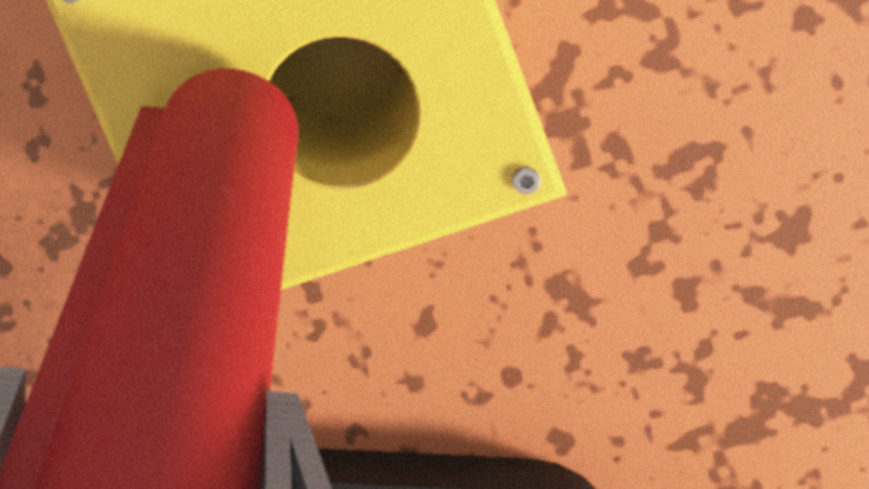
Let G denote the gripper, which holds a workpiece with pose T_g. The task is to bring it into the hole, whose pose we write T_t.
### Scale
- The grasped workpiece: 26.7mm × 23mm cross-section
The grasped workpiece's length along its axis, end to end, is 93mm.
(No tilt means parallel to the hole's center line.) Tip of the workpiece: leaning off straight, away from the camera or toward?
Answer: Toward
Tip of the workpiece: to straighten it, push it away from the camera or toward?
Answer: Away
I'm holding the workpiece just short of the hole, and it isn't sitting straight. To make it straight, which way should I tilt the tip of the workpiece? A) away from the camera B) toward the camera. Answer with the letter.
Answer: A
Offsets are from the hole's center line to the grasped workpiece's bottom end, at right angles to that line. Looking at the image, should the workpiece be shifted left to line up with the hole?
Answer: No
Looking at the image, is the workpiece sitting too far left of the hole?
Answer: Yes
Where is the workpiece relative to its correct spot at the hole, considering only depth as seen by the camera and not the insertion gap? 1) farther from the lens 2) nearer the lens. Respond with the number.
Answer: 1
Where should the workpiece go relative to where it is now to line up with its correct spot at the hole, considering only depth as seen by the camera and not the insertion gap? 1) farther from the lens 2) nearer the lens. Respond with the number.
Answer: 2
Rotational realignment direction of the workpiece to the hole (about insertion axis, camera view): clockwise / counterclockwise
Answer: counterclockwise
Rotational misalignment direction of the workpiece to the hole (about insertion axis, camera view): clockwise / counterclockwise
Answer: clockwise
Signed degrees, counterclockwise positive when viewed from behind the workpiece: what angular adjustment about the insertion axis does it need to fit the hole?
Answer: +26.7
